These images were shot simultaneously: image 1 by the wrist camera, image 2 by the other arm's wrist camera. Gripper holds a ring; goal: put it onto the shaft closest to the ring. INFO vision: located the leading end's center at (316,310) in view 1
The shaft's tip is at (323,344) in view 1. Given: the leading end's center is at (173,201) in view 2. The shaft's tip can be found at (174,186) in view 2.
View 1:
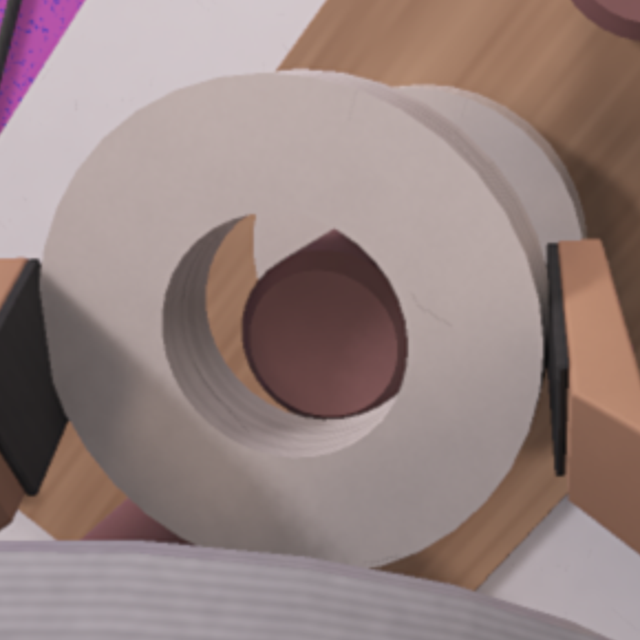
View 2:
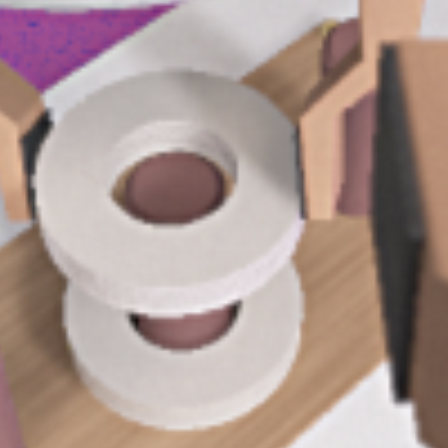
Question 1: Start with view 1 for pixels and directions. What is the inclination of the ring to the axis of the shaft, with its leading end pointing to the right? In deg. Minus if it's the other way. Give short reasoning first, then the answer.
Leading end at (316,310)
10 mm back along its center line: (284,337)
If it were straight, that would be at (284,337)
The difference has a component of 0.1 px to the left
At about 8.9 px/mm, that's 0.1 / 8.9 = 0.0 mm
Its rear end leans asin(0.0 / 10) = 0° that way
Final answer: 0
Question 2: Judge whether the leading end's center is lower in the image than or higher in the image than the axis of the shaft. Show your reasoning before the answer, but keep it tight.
Leading end at (316,310), shaft at (323,344)
Gap along the axis ≈ 0.2 mm
Pushed straight on, it lands at (317,310)
Its miss has a component of 34.0 px toward the top of the picture
Scale that way ≈ 8.03 px/mm
Offset = 34.0 / 8.03 = 4.2 mm
Final answer: higher
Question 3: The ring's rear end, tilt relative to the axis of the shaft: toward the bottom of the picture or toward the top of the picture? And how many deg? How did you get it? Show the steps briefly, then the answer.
Leading end at (316,310)
10 mm back along its center line: (284,337)
If it were straight, that would be at (284,337)
The difference has a component of 0.0 px toward the bottom of the picture
At about 8.85 px/mm, that's 0.0 / 8.85 = 0.0 mm
Its rear end leans asin(0.0 / 10) = 0° that way
Final answer: 0 degrees
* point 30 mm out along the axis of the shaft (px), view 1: (206,454)
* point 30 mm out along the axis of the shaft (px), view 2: (167,94)
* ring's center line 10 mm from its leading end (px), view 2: (171,172)
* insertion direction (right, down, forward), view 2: [0.00, 0.68, 0.74]
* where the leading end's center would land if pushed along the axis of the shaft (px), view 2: (173,202)
